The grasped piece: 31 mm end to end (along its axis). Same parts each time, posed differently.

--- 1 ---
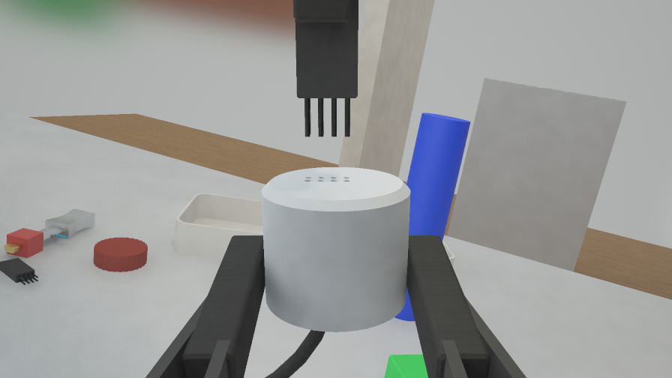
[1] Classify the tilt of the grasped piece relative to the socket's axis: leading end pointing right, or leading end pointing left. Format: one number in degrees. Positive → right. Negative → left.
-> 0

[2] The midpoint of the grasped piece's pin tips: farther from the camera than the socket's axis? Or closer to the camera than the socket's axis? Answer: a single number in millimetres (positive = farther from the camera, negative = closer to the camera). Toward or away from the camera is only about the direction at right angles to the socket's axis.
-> 0

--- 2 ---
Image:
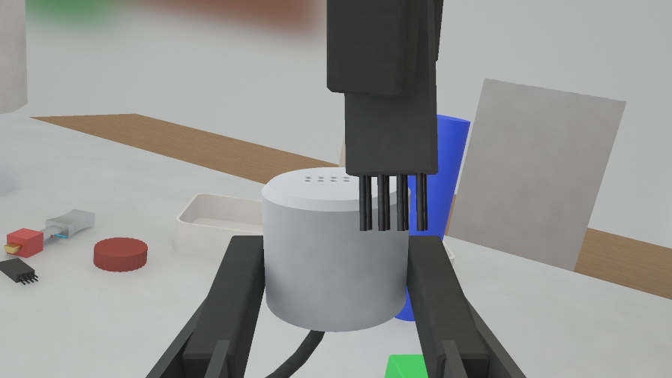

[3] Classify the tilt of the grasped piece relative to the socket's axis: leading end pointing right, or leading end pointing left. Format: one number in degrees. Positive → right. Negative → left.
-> 2

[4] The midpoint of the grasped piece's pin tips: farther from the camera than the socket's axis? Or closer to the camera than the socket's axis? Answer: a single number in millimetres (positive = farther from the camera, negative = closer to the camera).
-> -32

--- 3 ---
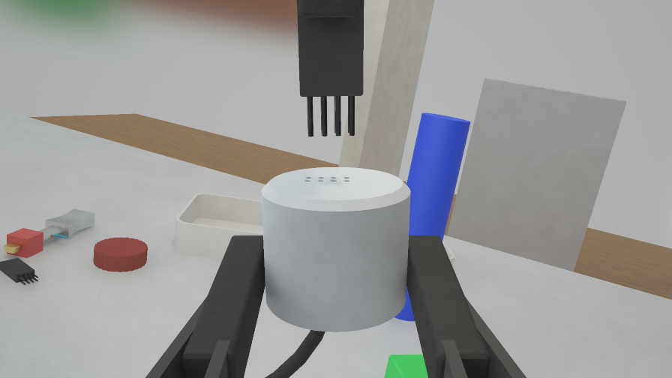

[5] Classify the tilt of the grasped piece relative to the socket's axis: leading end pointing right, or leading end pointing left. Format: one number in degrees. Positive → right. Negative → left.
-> 1

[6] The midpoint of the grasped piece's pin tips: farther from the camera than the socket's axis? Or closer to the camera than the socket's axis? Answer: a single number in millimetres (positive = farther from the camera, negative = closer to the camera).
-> -3

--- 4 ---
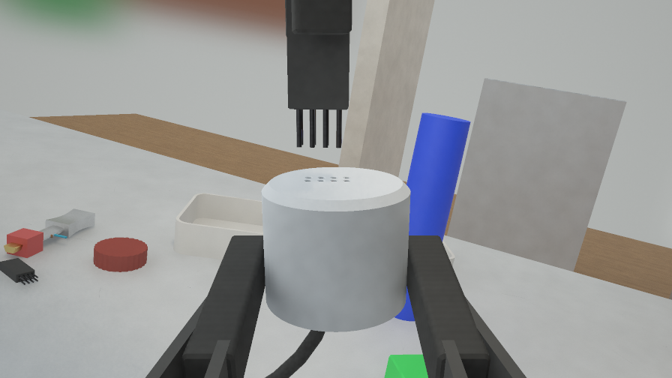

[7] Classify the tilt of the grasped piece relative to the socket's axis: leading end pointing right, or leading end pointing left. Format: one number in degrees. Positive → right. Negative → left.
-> 0

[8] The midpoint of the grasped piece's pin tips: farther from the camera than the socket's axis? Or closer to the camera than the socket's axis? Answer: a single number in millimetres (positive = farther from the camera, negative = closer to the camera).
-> 0

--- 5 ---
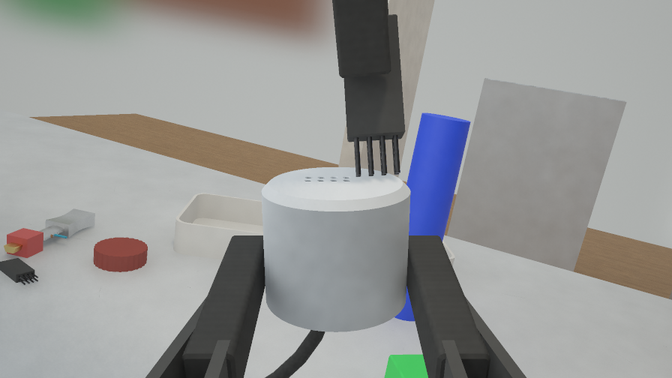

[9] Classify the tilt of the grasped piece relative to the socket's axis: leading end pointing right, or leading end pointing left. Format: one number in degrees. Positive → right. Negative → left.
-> 4

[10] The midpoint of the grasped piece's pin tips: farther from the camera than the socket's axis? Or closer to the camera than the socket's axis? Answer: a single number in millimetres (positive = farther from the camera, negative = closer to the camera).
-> 0

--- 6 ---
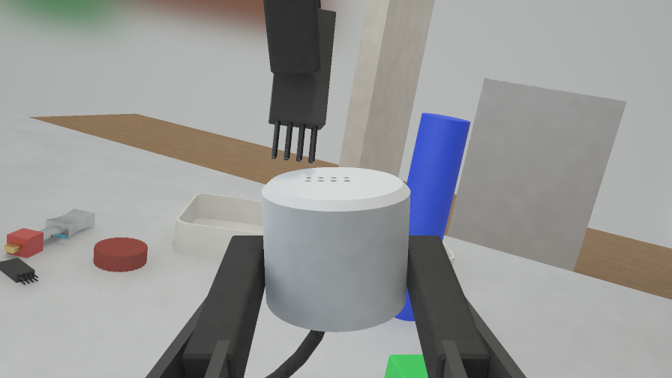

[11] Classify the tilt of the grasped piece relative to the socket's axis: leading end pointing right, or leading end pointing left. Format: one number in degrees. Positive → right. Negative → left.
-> -6

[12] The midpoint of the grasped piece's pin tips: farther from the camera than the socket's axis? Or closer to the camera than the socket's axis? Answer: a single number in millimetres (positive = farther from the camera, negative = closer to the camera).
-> 4

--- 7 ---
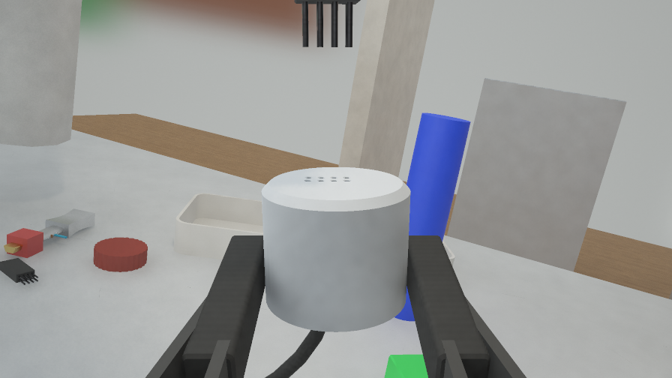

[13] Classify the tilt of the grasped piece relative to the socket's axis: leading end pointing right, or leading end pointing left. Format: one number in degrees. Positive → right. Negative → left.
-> 0

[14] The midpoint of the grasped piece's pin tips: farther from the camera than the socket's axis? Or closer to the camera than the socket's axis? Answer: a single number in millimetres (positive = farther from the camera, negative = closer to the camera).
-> -4

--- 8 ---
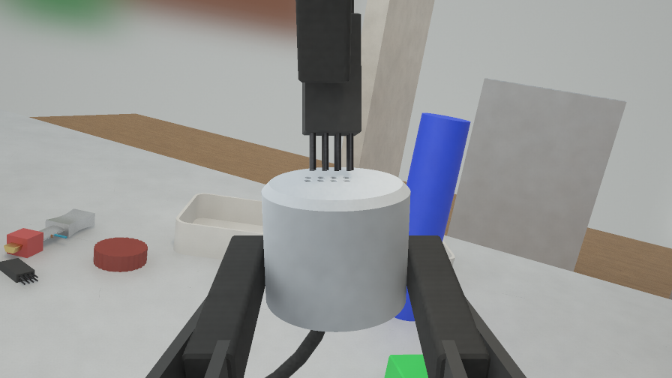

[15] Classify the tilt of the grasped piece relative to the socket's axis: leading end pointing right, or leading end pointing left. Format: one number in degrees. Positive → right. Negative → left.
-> 0

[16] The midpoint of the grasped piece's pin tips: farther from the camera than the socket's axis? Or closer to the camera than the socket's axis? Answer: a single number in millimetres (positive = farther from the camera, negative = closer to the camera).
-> 2
